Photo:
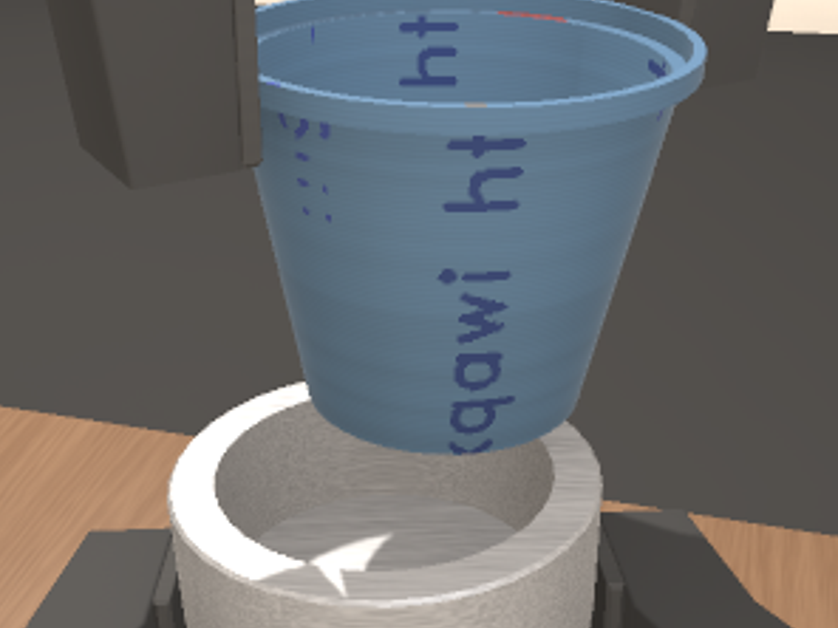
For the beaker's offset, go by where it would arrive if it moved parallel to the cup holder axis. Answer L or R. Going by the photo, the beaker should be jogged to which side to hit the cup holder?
L

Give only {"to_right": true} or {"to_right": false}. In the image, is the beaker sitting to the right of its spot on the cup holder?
{"to_right": true}

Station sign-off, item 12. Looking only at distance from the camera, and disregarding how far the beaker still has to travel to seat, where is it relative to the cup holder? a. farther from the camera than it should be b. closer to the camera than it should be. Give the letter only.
a

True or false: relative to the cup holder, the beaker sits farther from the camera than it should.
True

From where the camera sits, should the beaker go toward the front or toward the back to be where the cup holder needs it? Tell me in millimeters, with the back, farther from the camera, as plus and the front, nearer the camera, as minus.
-10 mm

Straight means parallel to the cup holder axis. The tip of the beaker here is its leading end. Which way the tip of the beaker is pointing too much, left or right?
It points too much to the left.

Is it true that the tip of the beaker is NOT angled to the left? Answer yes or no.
no
